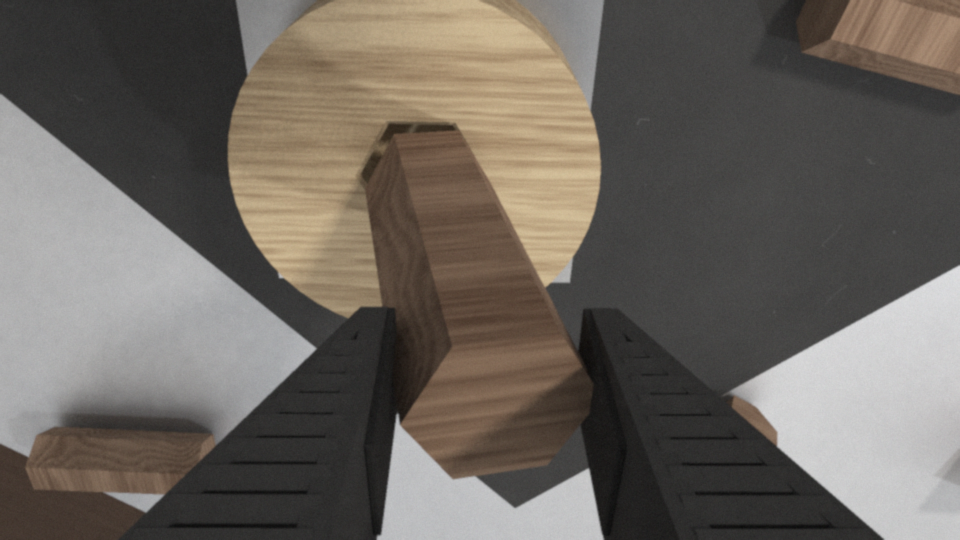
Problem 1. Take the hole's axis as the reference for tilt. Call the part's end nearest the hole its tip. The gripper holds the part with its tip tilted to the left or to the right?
The tip is tilted to the left.
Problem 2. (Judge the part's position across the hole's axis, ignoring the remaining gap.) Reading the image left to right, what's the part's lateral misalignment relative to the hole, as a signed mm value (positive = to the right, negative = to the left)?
+1.7 mm
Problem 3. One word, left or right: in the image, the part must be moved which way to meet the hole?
left
